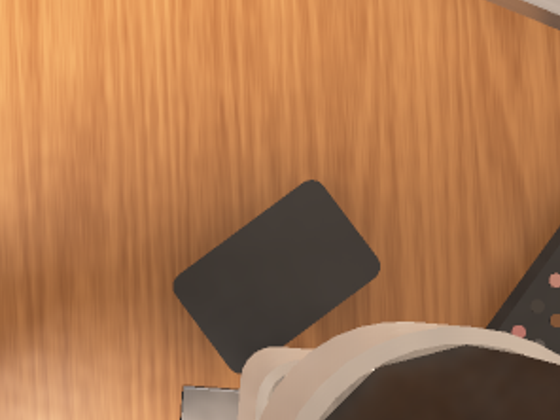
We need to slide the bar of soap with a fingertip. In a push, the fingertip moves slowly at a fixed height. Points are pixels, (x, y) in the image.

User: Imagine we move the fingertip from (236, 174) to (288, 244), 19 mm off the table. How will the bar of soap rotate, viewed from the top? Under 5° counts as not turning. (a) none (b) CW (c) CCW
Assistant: b
